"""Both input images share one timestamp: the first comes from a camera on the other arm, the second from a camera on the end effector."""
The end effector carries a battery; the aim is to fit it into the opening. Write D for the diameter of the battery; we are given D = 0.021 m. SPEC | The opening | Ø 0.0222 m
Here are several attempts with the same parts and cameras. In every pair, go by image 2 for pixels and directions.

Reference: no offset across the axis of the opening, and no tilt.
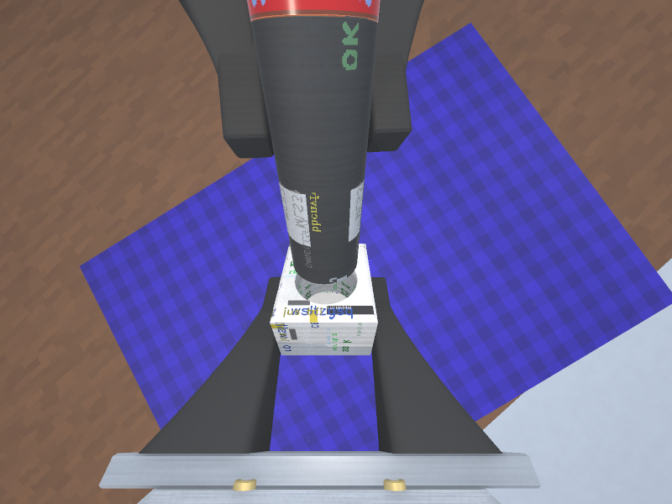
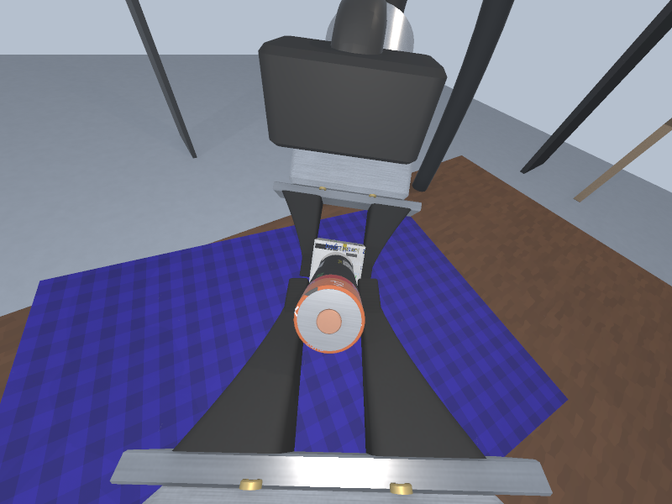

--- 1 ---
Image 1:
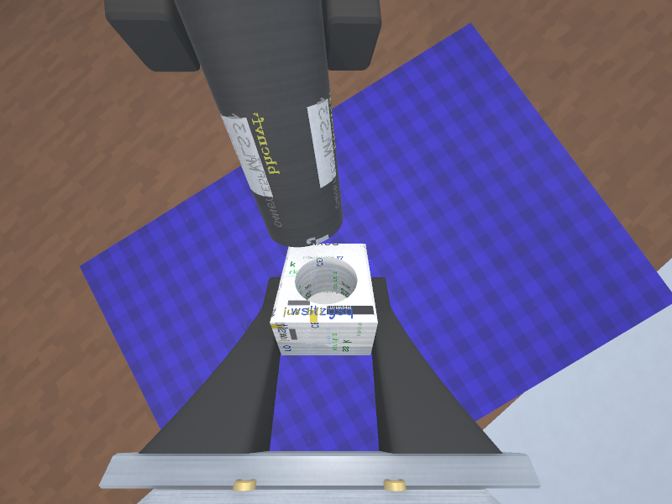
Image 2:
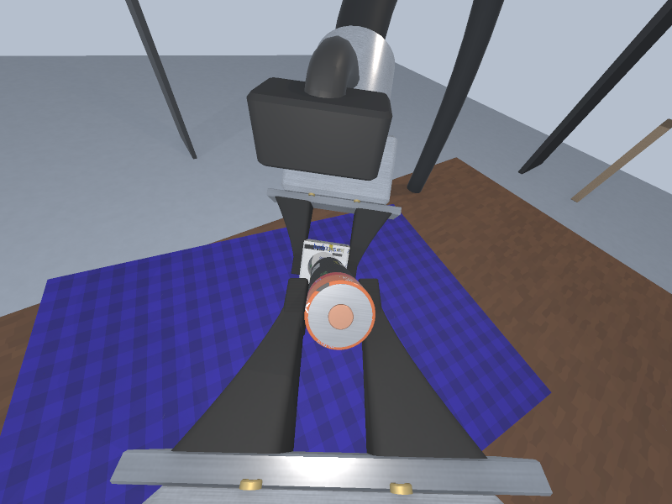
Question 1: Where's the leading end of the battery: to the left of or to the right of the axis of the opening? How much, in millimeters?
Right, 5.1 mm
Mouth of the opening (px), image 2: (323, 267)
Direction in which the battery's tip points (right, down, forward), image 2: [-0.08, -0.07, 0.99]

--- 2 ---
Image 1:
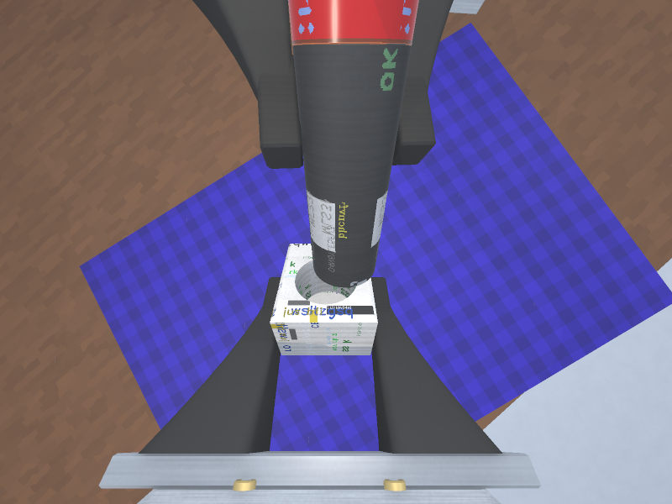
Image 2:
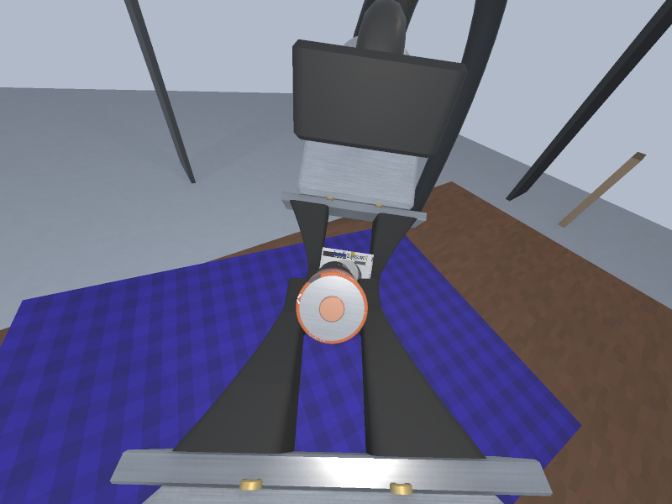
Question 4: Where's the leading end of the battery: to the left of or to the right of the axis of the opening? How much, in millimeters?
Left, 6.3 mm
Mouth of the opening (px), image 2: (344, 277)
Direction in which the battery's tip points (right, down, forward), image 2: [0.00, 0.00, 1.00]

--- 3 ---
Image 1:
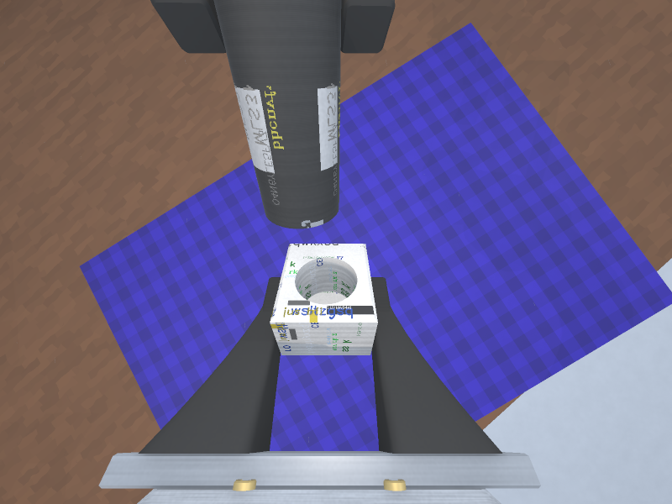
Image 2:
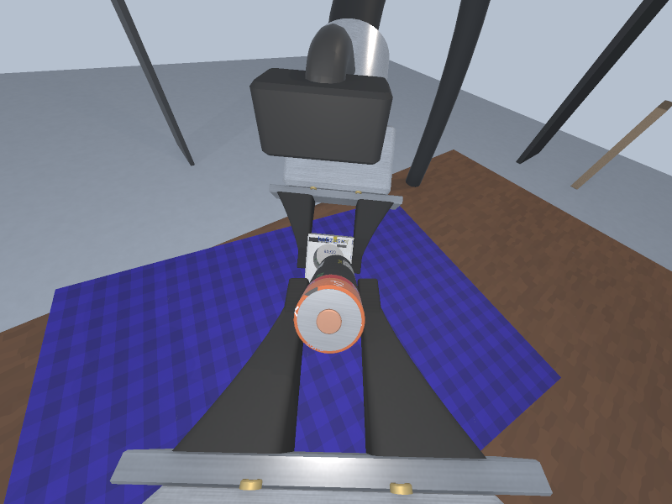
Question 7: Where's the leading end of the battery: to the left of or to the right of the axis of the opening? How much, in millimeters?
Right, 5.8 mm
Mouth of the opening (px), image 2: (328, 259)
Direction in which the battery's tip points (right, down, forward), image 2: [0.03, -0.11, 0.99]
